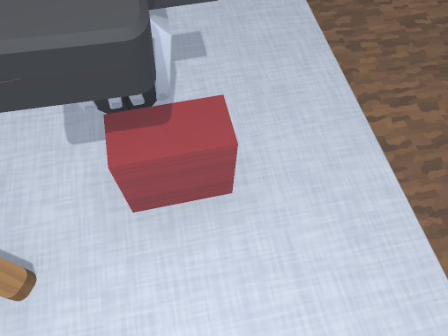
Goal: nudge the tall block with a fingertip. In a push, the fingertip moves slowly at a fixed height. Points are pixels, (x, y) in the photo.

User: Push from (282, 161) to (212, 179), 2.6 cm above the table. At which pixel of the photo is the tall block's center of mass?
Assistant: (174, 157)

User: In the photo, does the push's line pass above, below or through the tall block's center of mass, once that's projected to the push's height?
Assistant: Below it

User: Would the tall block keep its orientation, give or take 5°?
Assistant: No.
